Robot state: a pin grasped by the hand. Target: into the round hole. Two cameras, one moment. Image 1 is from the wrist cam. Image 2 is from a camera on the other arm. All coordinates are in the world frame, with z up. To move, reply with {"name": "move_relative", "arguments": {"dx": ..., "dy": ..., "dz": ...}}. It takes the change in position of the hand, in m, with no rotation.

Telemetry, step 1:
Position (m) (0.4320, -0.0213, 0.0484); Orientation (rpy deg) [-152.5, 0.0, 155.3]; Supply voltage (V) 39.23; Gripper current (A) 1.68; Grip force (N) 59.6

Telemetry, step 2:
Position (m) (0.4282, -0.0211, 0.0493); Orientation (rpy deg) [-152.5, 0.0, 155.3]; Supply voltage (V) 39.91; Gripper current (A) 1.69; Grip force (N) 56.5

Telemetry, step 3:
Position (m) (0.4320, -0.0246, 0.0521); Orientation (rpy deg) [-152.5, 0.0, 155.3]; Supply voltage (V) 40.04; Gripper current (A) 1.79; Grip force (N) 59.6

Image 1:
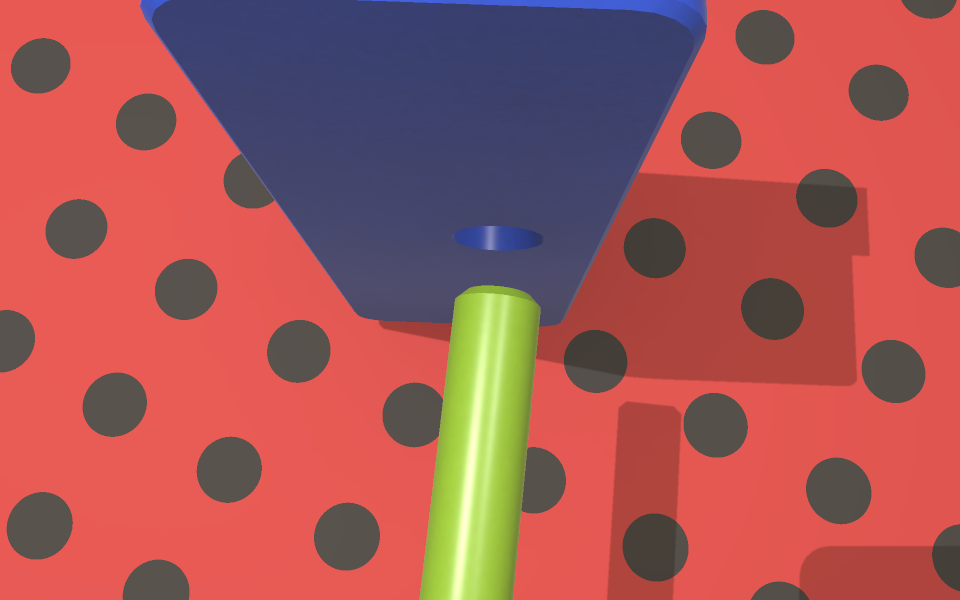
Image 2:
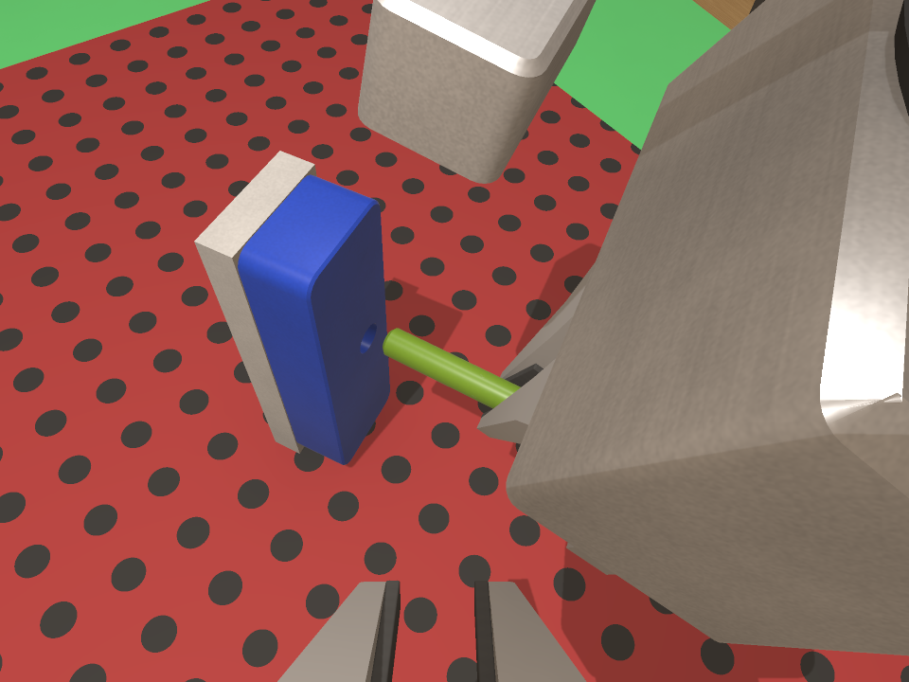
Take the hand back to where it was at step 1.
{"name": "move_relative", "arguments": {"dx": 0.0000, "dy": 0.0033, "dz": -0.0037}}
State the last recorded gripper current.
1.79 A
